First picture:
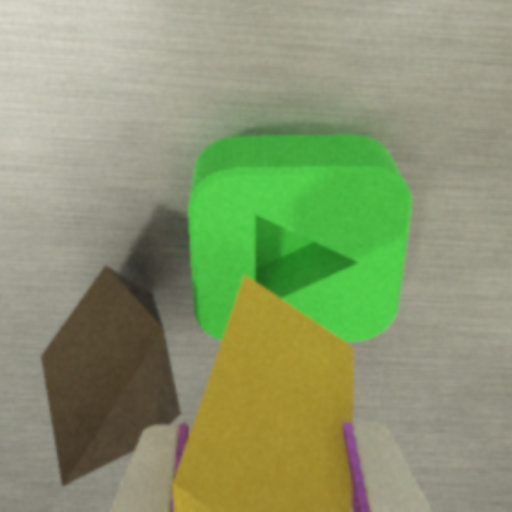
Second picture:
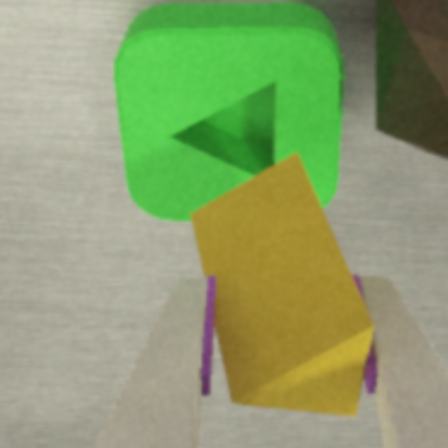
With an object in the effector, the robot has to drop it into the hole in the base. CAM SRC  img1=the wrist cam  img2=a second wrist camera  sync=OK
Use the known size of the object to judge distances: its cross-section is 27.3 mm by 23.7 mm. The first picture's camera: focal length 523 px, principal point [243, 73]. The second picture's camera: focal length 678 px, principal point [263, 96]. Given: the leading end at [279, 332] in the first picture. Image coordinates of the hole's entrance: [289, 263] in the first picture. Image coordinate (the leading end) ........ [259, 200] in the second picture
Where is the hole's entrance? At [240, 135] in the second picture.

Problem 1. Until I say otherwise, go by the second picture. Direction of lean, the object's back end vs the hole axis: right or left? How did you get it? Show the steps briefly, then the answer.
Leading end at [259, 200]
30 mm back along its center line: [296, 308]
If it were straight, that would be at [261, 298]
The difference has a component of 35.8 px right
At about 5.32 px/mm, that's 35.8 / 5.32 = 6.7 mm
Its back end leans asin(6.7 / 30) = 13° that way, so its leading end points left
Answer: right

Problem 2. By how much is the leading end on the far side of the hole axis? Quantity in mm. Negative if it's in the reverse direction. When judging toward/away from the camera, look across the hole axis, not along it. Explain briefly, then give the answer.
The second picture: leading end at [259, 200], hole at [240, 135]
The first picture: leading end at [279, 332], hole at [289, 263]
Let g be the gap along the axis, d the offset away from the second picture's camera, and s the offset to the right in the second picture
s ≈ 4.6 mm
In the second picture it looks 14.4 mm out along the axis: 0.53 g + 0.85 d - 0.02 s = 14.4
In the first picture it looks 13.5 mm out along the axis: 0.67 g - 0.74 d - 0.11 s = 13.5
Solving: g = 23.5 mm, d = 2.4 mm
Answer: +2.4

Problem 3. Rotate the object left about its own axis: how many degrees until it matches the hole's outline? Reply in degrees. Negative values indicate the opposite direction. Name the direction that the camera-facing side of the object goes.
+1

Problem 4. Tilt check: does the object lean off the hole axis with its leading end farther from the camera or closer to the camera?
closer
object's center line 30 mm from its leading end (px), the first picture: [253, 463]
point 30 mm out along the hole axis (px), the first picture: [303, 366]
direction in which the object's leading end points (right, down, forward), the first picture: [0.21, -0.24, 0.95]
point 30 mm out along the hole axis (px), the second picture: [238, 209]
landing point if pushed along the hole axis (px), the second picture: [258, 143]
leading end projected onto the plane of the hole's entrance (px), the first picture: [272, 256]

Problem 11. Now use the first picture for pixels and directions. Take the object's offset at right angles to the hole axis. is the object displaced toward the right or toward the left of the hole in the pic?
toward the left

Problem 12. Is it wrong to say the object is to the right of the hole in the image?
Yes

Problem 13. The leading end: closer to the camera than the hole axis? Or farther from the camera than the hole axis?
closer

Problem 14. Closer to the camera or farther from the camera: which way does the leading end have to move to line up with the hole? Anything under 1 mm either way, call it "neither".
farther

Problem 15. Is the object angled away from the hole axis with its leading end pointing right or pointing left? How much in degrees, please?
right, 12 deg

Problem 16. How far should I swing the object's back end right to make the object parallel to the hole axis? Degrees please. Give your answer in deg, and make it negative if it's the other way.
+12
